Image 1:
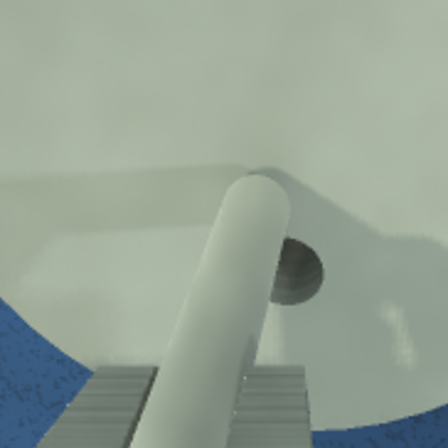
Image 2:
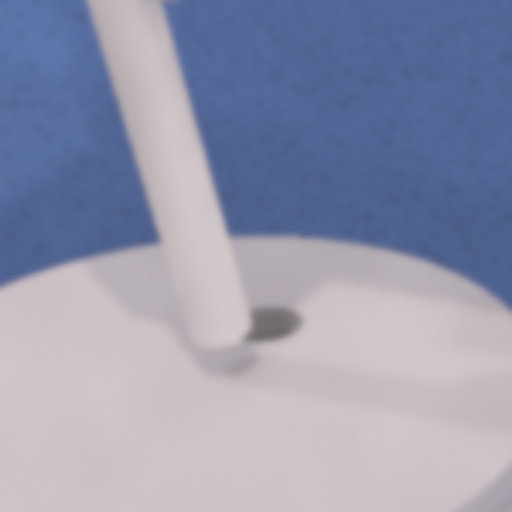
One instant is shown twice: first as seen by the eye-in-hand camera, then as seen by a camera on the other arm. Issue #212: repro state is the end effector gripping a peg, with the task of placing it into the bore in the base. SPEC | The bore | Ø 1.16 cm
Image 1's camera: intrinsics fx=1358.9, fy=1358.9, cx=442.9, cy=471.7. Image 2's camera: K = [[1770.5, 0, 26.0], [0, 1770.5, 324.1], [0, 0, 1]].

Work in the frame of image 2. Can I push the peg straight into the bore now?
No. Tilt the peg's rear end 7° right and 7° away from the camera, pivoting on its leading end. Shift the peg 7 mm right and 13 mm away from the camera. Then slide it straight in.
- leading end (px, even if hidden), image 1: [257, 205]
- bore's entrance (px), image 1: [284, 271]
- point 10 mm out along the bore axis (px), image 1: [277, 308]
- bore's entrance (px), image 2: [265, 324]
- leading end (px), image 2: [222, 332]
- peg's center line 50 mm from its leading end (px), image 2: [133, 33]
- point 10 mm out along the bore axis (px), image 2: [259, 266]
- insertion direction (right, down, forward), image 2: [0.16, 0.88, 0.45]
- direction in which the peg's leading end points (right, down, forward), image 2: [0.29, 0.80, 0.53]
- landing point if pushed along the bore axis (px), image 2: [226, 368]
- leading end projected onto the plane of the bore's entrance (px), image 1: [262, 185]
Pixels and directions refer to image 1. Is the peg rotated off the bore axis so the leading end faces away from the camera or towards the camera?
away
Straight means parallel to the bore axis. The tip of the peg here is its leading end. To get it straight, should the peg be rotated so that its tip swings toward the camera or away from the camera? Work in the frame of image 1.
Toward the camera
